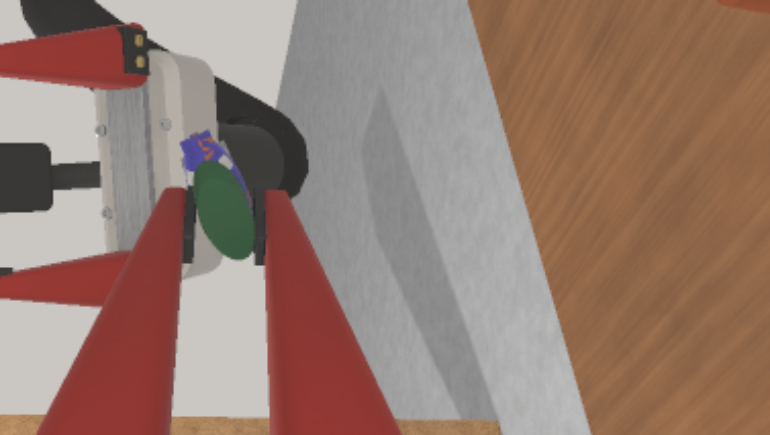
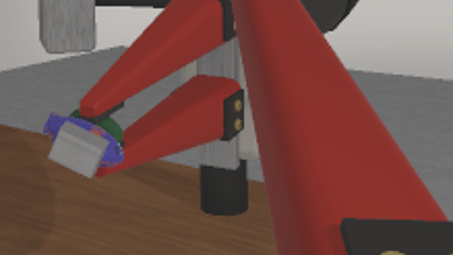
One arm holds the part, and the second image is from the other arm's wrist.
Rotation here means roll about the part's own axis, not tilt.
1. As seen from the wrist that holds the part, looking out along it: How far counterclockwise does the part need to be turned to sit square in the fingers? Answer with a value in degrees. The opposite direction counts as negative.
-25
